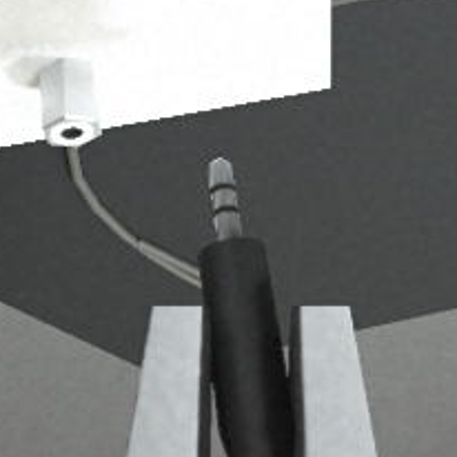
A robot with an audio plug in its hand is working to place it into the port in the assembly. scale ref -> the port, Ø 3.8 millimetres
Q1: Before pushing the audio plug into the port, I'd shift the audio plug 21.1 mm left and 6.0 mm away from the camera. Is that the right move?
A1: Not yet. Tilt the audio plug's tail end 2.5 degrees away from the camera, pivoting on its tip. Then make that move, and slide it straight in.
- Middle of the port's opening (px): (71, 133)
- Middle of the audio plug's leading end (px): (218, 163)
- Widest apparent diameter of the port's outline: 25 px
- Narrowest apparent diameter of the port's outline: 13 px
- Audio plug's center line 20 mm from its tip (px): (238, 297)
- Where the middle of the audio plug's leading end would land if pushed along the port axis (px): (207, 94)
